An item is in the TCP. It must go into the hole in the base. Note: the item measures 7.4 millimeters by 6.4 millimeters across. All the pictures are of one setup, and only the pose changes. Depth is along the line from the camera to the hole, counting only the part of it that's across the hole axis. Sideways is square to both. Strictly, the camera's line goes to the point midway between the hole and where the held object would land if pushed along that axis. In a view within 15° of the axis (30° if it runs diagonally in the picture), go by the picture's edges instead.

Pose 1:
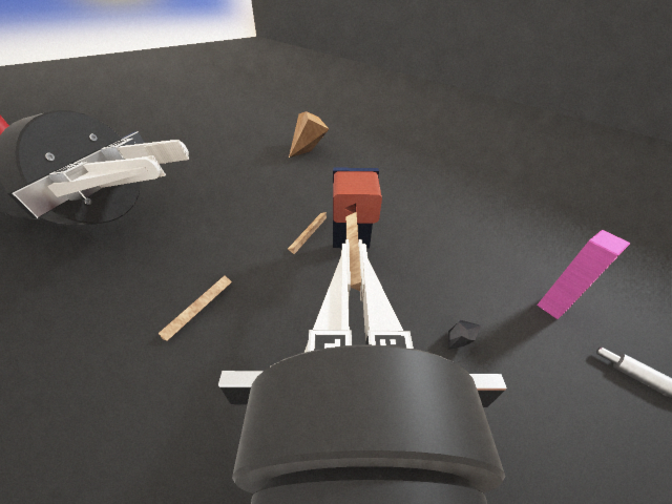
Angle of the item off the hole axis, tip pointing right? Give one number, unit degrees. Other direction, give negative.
0

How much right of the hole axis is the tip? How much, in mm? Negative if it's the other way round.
0.0

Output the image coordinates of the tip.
x=352, y=216

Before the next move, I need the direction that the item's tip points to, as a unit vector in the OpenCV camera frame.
[0.01, -0.69, 0.72]

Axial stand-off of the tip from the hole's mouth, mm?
8.7 mm

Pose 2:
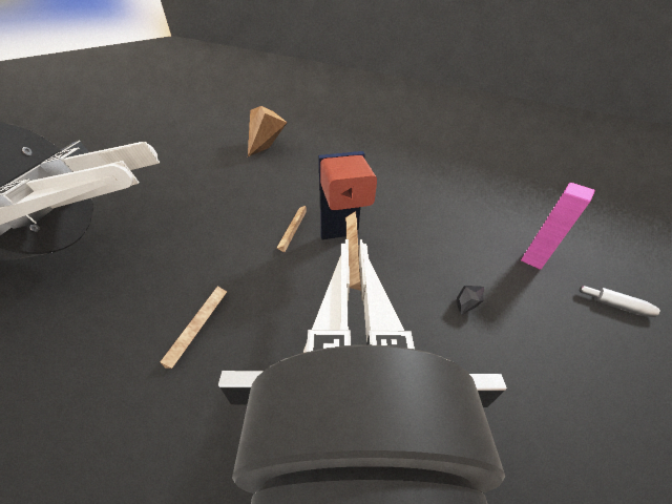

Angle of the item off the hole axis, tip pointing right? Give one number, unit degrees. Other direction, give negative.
12

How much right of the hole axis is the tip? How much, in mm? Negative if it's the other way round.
-3.7

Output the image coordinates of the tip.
x=352, y=216

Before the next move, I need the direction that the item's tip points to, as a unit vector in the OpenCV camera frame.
[0.01, -0.69, 0.72]

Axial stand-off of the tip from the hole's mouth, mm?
12.9 mm

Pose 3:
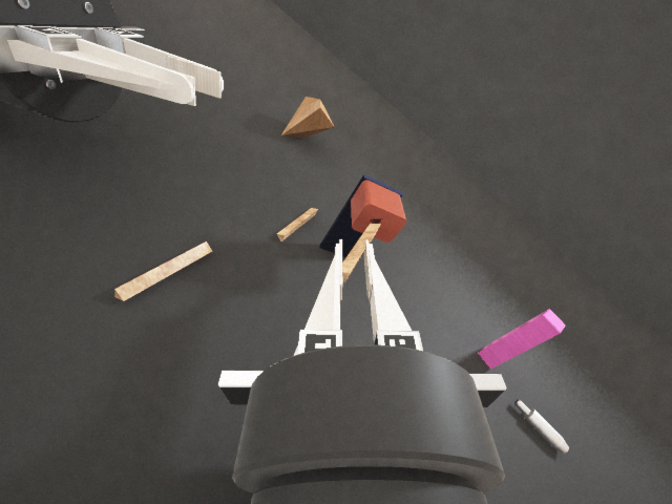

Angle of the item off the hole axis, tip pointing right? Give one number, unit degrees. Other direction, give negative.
19

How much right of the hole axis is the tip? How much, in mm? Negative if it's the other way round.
0.0

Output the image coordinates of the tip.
x=375, y=226

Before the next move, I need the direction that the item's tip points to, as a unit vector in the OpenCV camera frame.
[0.38, -0.49, 0.78]

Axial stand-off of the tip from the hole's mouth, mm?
4.2 mm
